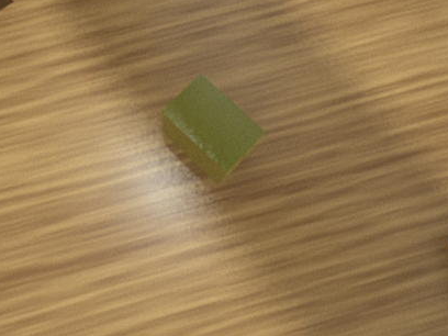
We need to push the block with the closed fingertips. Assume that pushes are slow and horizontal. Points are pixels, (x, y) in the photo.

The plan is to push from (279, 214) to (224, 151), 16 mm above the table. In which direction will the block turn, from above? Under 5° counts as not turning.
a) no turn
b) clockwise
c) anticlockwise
a
